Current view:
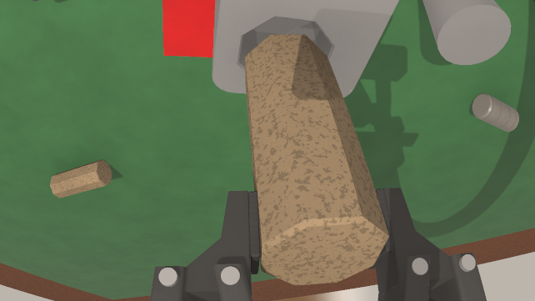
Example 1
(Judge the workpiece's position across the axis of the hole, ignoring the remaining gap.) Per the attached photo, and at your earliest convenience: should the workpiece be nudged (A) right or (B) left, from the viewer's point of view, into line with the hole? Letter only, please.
A

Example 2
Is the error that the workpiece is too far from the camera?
Yes

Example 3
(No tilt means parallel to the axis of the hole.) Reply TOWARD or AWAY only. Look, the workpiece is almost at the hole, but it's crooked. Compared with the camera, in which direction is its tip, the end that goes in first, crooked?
AWAY

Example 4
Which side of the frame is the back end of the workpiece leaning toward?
Right
